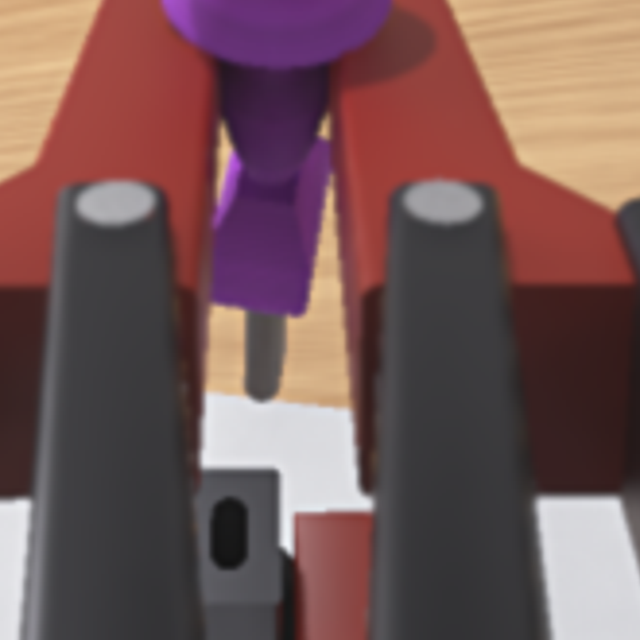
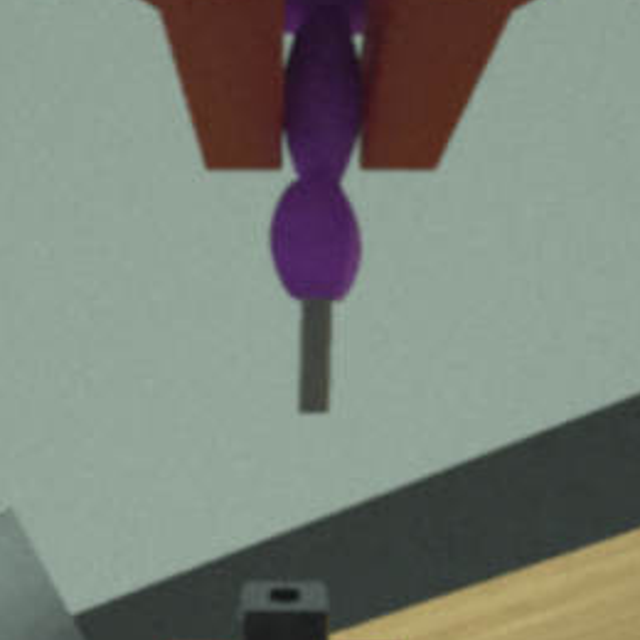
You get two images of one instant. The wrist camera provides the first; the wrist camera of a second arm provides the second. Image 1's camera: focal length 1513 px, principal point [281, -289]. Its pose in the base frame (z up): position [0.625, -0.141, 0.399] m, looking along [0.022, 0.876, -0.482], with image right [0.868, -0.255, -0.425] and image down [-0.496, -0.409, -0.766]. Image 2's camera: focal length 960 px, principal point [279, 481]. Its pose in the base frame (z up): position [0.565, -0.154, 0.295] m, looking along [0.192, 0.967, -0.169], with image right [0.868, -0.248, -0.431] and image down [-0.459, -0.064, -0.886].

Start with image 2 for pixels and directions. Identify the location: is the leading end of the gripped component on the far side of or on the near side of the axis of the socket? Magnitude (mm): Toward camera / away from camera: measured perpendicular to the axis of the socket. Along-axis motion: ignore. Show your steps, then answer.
Image 2: tip at [313, 411], socket at [284, 595]
Image 1: tip at [264, 370], socket at [229, 533]
Let g be the gap along the axis, d the offset away from image 2's camera, and s the offset to the right in image 2
s ≈ 3.6 mm
In image 2 it looks 22.9 mm out along the axis: 0.97 g + 0.24 d = 22.9
In image 1 it looks 13.8 mm out along the axis: 0.55 g + 0.84 d - 0.05 s = 13.8
Solving: g = 23.3 mm, d = 1.4 mm
So: far side, 1.4 mm
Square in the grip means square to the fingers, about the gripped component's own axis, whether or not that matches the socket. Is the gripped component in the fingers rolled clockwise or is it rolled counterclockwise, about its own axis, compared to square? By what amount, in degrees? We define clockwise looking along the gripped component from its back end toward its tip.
clockwise, 9°
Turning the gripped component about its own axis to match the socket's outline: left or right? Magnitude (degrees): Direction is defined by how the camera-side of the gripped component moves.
right, 9°
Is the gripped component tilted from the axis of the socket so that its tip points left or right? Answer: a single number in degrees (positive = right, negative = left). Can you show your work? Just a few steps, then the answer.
Tip at [313, 411]
30 mm back along its center line: [320, 164]
If it were straight, that would be at [315, 165]
The difference has a component of 5.0 px right
At about 8.23 px/mm, that's 5.0 / 8.23 = 0.6 mm
Its back end leans asin(0.6 / 30) = 1° that way, so its tip points left
So: -1
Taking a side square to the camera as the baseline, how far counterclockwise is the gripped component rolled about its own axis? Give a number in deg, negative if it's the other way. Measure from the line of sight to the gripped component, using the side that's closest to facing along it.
-7
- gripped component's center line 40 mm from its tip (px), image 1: [275, 56]
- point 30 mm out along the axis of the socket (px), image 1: [226, 334]
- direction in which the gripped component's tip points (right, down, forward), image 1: [-0.03, 0.87, 0.49]
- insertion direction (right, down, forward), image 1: [-0.01, 0.88, 0.47]
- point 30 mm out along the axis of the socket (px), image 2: [284, 357]
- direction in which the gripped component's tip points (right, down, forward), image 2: [-0.02, 0.99, 0.14]
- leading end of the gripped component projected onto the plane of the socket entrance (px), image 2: [313, 592]
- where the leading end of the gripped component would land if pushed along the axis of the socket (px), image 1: [264, 519]
